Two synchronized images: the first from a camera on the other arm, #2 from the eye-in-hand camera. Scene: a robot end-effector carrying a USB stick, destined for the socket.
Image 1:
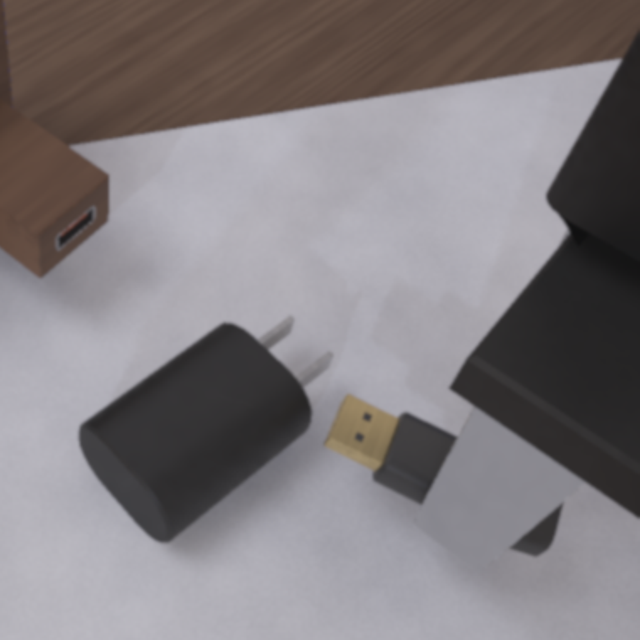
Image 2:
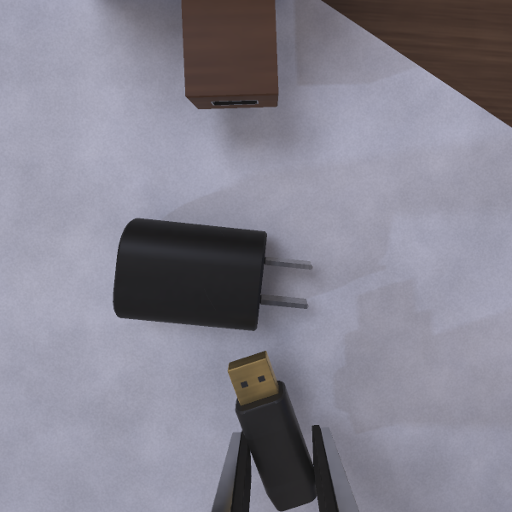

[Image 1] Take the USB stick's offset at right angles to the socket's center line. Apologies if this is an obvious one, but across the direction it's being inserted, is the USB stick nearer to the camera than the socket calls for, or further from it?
further
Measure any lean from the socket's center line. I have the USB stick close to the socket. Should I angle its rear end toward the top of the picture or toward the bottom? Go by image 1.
Bottom
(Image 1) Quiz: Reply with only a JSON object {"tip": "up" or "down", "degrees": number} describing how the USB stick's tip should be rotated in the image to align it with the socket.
{"tip": "up", "degrees": 10.1}
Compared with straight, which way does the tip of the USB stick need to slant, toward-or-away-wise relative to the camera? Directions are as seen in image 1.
Away from the camera
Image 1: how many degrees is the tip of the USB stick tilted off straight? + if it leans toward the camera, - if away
+14.2°
